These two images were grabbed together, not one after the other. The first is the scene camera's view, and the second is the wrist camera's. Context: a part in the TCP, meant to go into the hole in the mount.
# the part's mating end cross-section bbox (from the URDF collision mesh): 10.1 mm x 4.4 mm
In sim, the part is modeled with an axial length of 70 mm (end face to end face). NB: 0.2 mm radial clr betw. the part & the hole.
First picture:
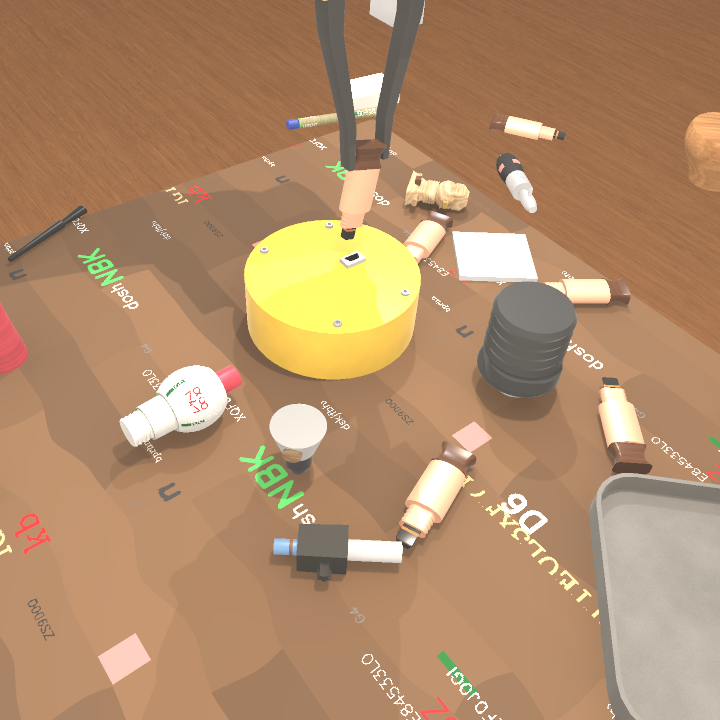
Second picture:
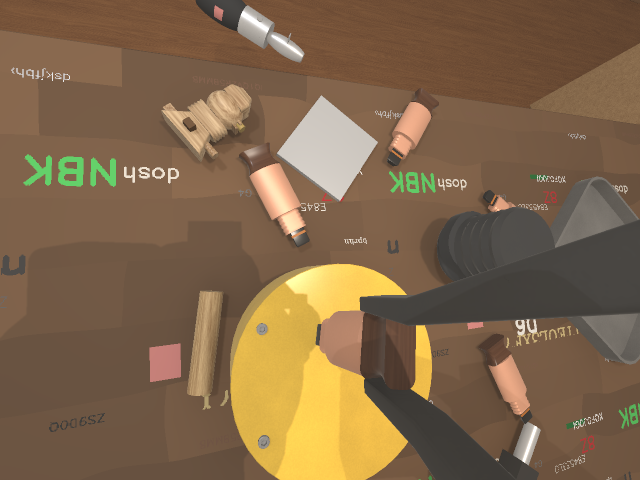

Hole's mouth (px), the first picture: (352, 257)
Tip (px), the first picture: (348, 237)
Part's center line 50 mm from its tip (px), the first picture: (362, 172)
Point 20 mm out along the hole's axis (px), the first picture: (354, 232)
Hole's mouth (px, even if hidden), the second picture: (340, 339)
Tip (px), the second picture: (320, 334)
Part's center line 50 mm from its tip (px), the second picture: (368, 342)
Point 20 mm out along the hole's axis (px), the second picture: (355, 348)
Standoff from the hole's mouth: 0.6 cm
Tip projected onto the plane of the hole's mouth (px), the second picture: (316, 332)
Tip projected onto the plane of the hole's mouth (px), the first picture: (347, 244)
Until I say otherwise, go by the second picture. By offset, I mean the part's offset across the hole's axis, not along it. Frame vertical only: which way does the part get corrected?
Toward the bottom
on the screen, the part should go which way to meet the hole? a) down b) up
a
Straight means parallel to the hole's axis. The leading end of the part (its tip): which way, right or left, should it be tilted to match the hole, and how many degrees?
Right, 3°
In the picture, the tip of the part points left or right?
left
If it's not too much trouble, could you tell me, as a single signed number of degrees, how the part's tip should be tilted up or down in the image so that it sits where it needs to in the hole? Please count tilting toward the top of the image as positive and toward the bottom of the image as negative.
+8°
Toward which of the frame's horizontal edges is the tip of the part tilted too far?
Toward the bottom edge
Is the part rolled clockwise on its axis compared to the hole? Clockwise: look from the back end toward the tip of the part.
Yes
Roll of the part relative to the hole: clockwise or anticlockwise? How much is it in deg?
Clockwise, 11°
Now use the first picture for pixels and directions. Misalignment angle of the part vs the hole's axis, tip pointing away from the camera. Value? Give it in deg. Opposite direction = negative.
-2
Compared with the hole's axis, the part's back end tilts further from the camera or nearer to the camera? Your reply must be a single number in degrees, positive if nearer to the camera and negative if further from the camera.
-2
